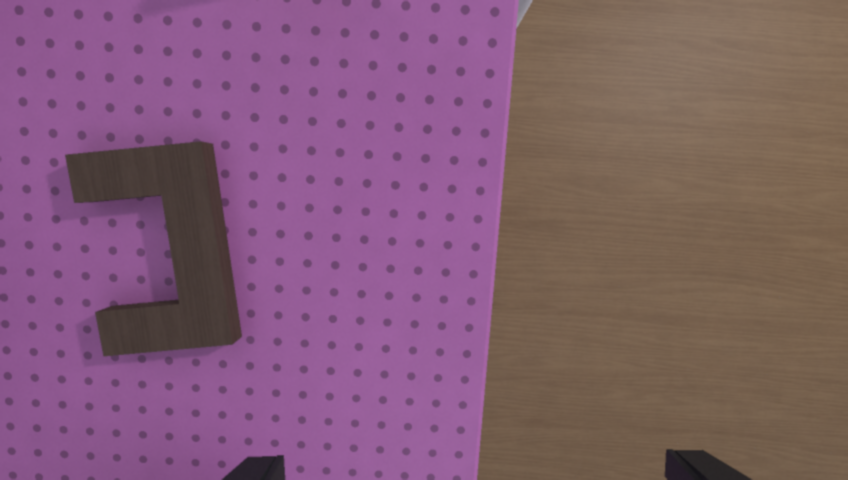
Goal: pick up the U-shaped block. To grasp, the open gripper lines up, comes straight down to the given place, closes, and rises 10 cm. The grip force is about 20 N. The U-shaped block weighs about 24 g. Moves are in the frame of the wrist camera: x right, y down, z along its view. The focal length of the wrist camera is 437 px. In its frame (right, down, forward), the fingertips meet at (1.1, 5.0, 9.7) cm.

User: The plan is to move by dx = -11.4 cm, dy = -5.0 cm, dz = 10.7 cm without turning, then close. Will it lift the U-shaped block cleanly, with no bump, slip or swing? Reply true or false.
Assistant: true
